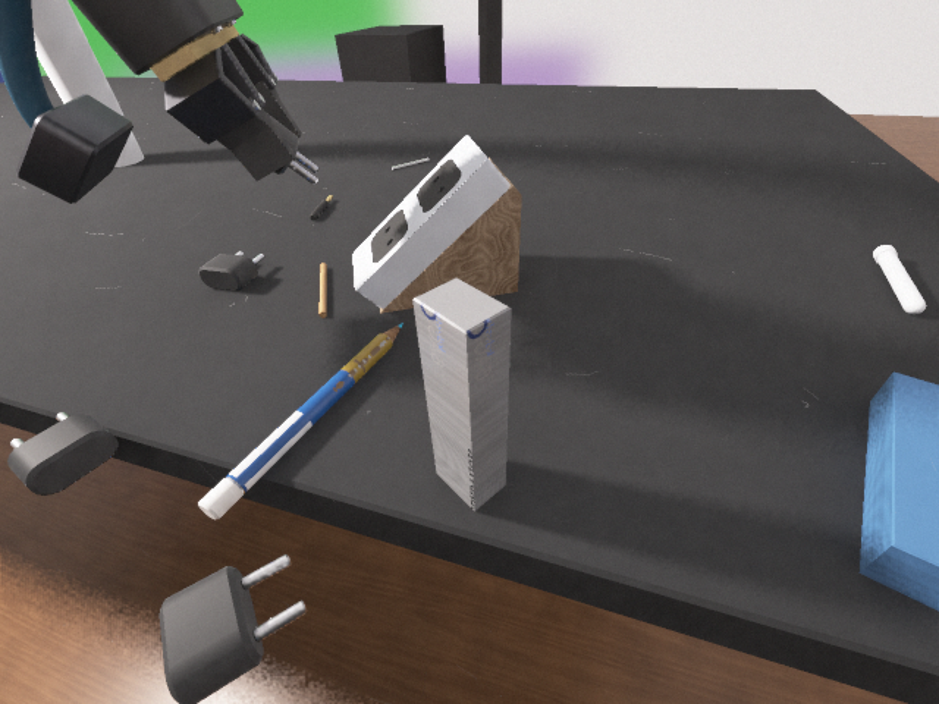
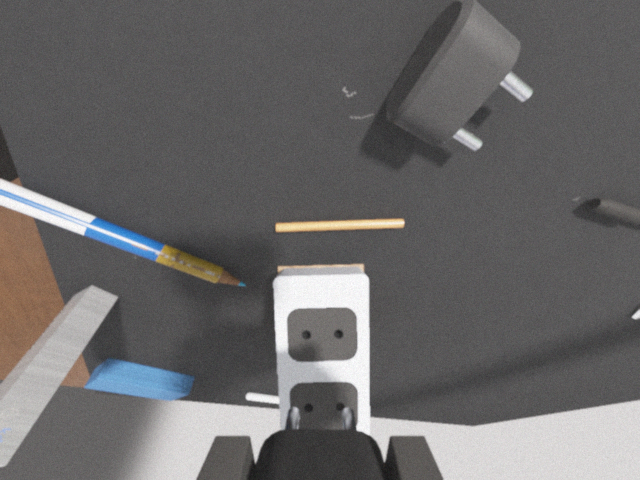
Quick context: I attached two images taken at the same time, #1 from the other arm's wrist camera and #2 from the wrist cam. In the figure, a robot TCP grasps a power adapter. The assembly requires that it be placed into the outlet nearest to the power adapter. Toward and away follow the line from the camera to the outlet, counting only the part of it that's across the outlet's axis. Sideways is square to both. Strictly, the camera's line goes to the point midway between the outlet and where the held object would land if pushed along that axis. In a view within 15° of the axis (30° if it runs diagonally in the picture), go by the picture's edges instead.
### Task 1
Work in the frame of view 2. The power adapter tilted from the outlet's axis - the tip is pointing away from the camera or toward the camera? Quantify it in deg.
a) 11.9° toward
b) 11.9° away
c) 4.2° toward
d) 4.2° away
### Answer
d
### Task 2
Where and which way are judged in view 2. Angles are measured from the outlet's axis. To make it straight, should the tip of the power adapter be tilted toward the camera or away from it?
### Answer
The tip should be tilted 4.2° toward the camera.
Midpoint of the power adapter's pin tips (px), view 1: (316, 176)
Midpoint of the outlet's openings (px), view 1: (388, 235)
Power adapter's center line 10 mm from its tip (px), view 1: (301, 164)
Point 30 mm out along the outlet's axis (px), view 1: (352, 204)
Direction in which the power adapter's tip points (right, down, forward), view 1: [0.69, 0.43, 0.58]
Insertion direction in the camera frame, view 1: [0.64, 0.48, 0.59]
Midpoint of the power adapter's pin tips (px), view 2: (320, 412)
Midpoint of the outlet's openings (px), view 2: (322, 334)
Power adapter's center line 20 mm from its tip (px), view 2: (320, 468)
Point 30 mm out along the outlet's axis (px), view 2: (322, 367)
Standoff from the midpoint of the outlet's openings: 56 mm
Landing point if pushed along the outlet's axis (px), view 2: (320, 334)
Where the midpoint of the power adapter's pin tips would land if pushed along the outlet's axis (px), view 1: (388, 236)
